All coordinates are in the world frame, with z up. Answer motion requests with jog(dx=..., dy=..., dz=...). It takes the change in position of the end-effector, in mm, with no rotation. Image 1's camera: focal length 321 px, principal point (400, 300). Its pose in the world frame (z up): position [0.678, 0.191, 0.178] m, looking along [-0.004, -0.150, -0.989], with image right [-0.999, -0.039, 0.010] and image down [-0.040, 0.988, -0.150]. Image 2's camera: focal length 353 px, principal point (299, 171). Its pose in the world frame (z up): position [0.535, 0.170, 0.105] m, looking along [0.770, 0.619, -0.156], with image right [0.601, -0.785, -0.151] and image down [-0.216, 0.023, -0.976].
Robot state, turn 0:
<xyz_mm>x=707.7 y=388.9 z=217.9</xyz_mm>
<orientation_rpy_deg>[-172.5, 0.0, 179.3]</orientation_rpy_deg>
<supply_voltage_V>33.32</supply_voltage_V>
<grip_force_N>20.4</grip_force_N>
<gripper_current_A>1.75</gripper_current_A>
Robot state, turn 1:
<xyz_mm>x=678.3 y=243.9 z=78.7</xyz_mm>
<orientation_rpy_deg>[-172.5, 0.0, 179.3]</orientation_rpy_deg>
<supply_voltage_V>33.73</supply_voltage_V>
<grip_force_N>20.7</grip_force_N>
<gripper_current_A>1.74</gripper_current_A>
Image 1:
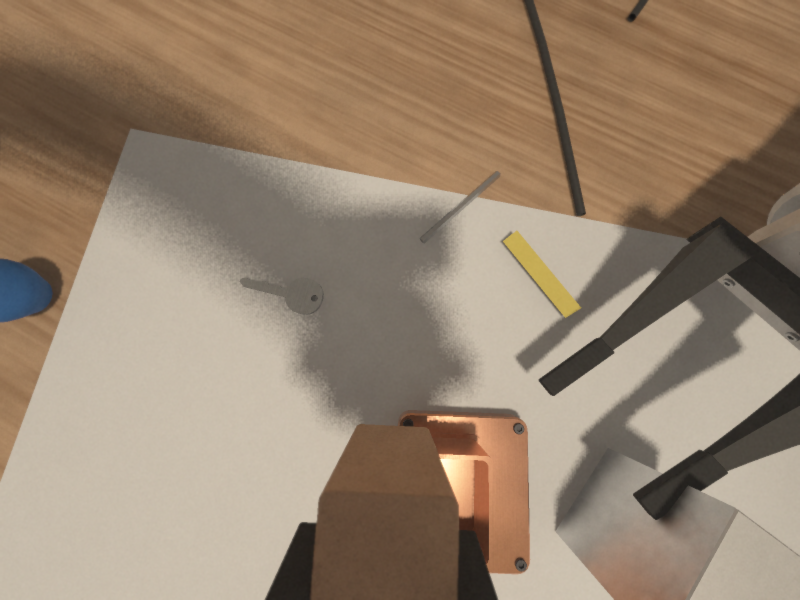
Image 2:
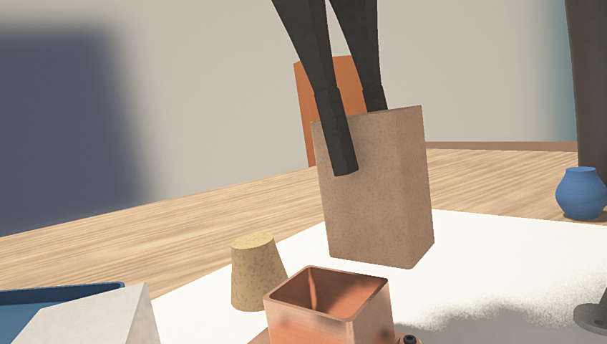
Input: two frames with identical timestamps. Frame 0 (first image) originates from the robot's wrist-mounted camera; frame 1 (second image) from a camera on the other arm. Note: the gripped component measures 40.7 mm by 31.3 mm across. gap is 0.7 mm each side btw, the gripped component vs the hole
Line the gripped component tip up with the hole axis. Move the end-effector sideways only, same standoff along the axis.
jog(dx=-26.7, dy=16.1, dz=0.0)
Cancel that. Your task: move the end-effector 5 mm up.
jog(dx=0.0, dy=0.0, dz=5.0)
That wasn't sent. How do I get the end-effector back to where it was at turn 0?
jog(dx=29.4, dy=145.0, dz=139.2)
